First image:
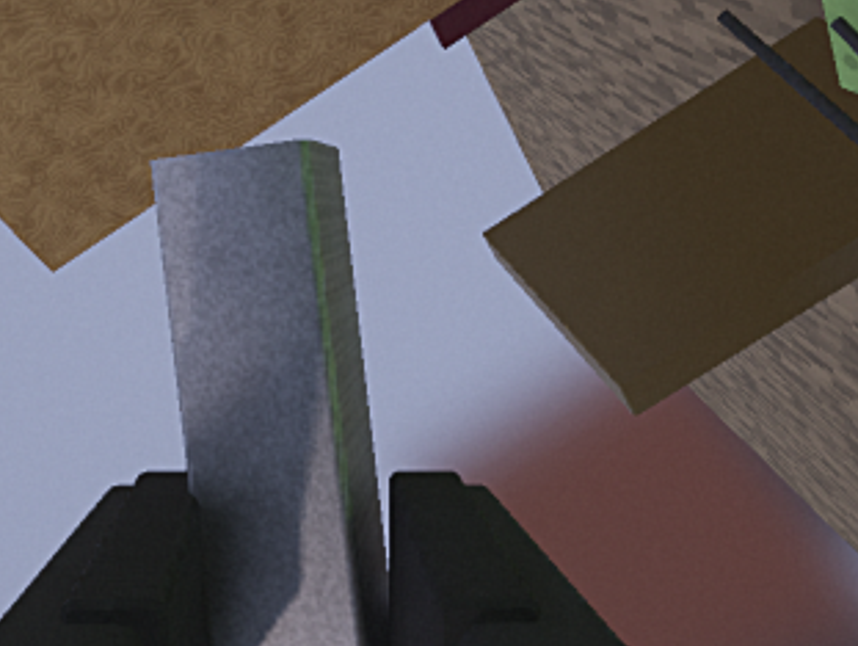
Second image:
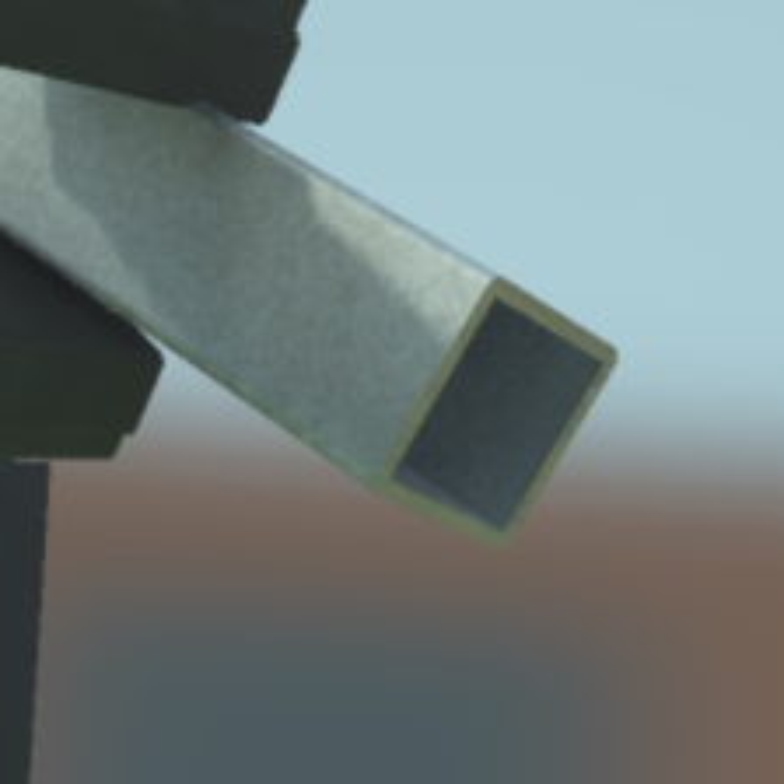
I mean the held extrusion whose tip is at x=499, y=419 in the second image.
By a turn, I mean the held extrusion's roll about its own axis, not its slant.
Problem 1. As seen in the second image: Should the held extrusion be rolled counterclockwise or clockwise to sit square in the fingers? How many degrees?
Counterclockwise, 14°
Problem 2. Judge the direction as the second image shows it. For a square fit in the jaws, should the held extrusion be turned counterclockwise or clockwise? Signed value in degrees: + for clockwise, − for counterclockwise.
-14
